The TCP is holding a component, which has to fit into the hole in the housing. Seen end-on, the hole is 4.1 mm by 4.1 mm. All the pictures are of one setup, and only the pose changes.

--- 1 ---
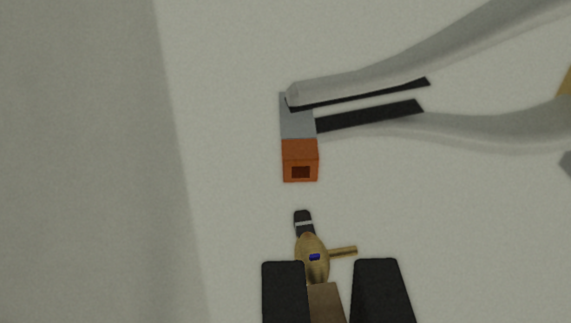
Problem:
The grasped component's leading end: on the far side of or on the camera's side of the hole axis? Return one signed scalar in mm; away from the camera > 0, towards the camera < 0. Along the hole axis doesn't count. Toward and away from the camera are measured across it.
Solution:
6.4
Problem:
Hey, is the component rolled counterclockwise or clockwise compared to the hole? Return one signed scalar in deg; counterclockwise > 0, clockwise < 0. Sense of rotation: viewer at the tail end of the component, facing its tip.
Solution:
0
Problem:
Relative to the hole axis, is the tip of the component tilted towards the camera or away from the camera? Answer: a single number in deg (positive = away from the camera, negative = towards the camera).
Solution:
-3

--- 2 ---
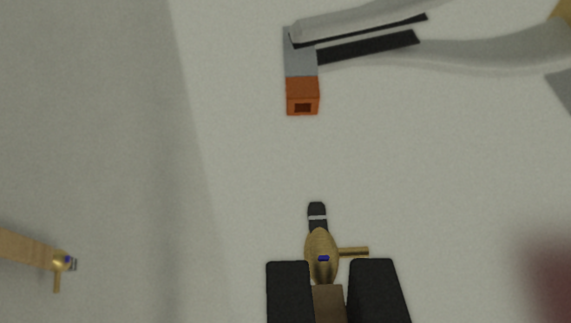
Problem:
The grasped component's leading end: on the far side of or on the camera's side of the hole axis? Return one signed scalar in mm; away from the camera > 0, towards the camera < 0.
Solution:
-0.7
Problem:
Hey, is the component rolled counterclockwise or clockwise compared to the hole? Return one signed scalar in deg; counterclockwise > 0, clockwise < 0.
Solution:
0
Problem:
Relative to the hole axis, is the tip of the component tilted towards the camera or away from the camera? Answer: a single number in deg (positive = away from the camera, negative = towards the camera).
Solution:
-1

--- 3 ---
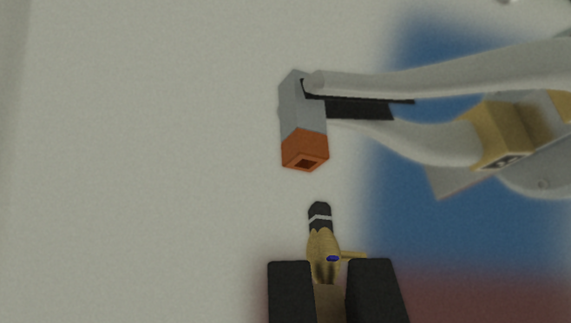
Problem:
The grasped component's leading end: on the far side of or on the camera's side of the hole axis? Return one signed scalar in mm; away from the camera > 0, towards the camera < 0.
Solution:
-0.7
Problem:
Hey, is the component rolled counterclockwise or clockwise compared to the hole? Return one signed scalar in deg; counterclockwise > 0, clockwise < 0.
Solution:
7
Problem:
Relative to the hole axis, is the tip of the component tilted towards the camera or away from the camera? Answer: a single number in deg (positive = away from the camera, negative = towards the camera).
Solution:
0

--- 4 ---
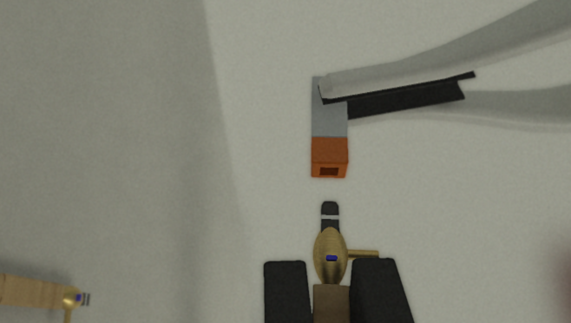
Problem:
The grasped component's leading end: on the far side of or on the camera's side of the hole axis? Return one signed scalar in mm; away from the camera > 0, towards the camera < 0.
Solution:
0.0
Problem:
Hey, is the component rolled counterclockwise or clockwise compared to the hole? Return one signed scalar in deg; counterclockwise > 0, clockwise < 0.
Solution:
0
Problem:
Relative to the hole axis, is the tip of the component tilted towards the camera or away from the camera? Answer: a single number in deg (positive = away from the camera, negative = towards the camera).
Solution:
0

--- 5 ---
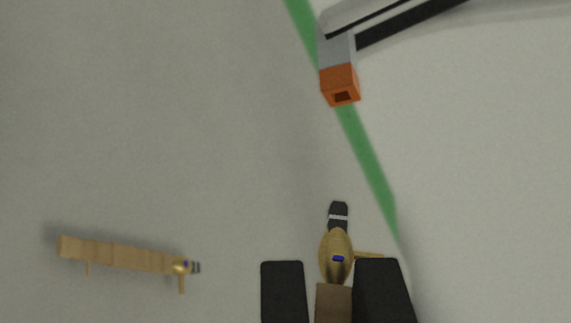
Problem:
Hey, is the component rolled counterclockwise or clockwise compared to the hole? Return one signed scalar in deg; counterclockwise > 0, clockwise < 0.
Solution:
-25

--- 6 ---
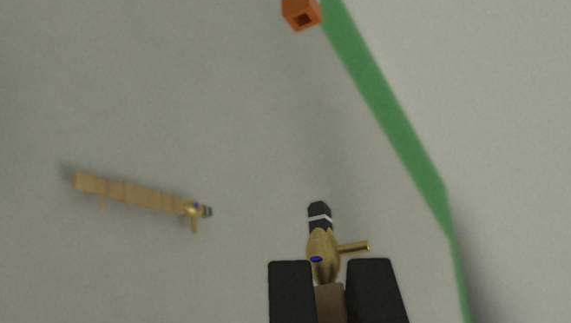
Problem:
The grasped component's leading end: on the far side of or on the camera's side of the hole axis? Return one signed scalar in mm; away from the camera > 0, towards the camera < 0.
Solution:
0.1
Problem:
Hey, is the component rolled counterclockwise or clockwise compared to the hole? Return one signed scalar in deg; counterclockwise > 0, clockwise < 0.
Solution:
0
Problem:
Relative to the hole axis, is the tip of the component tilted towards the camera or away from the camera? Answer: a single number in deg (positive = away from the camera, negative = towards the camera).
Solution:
0

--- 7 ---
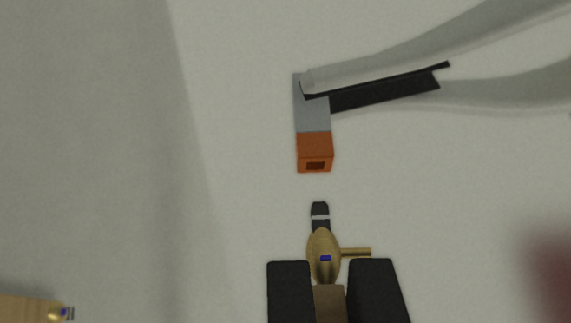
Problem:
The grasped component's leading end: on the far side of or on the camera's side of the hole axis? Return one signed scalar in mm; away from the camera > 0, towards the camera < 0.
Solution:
0.0
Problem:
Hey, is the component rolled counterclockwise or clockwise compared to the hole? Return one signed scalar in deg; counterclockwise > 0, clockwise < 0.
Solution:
0
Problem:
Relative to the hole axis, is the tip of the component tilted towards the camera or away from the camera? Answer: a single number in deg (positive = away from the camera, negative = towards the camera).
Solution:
0

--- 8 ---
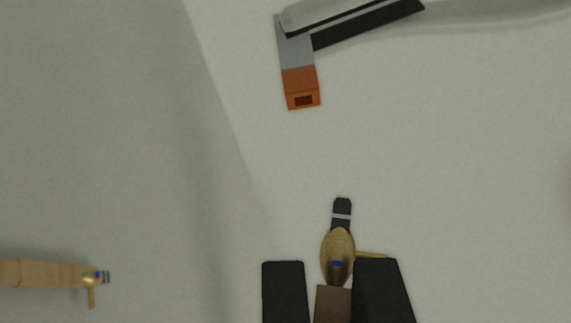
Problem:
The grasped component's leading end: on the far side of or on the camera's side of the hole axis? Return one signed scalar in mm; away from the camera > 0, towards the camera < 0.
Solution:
0.0
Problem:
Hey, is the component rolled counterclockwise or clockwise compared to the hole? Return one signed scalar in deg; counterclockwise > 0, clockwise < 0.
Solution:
-1
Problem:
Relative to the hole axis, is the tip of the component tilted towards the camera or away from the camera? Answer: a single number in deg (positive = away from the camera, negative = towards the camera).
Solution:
-11
